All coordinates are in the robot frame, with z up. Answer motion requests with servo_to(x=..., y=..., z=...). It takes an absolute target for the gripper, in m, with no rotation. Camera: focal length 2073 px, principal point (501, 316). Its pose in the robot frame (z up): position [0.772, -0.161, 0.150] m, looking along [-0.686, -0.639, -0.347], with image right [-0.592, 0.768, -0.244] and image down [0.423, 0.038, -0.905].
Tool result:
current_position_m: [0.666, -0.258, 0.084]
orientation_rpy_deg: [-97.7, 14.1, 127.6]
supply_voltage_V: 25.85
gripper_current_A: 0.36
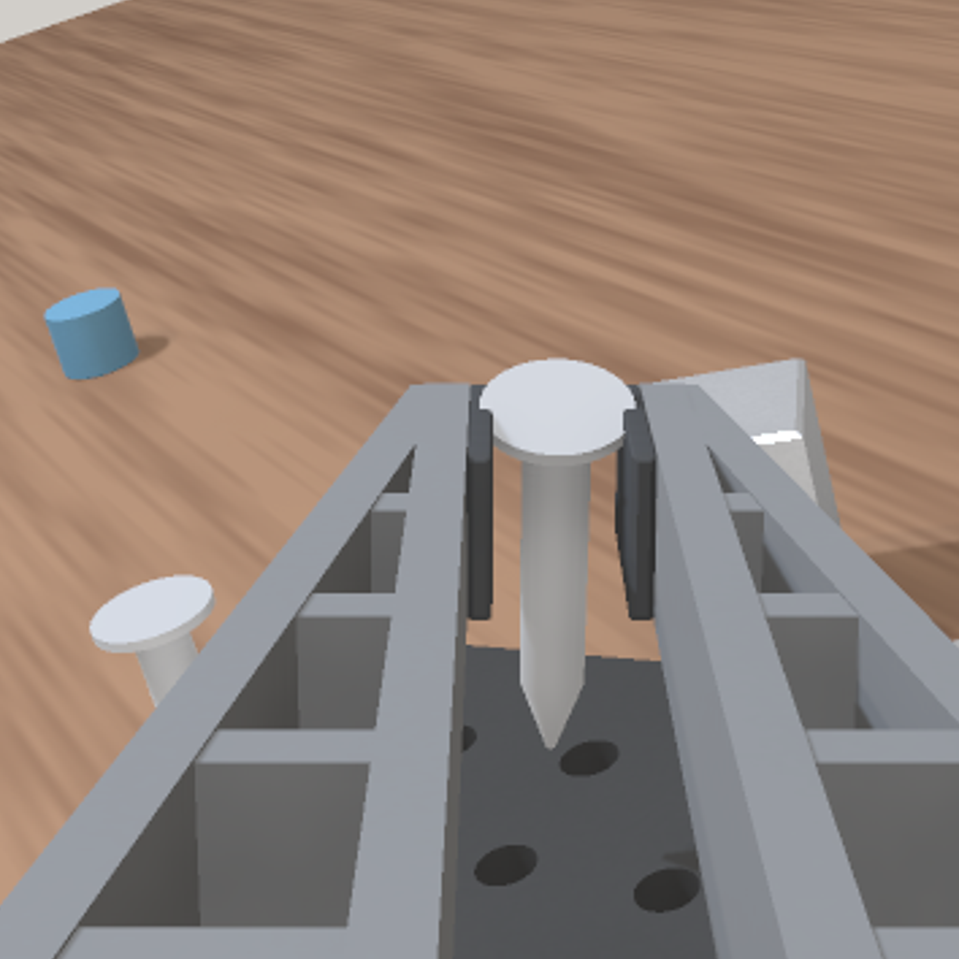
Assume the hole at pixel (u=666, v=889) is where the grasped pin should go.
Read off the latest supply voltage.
25.85 V
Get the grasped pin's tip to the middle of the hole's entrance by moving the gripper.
servo_to(x=0.667, y=-0.249, z=0.072)
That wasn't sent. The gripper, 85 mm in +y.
servo_to(x=0.666, y=-0.173, z=0.084)
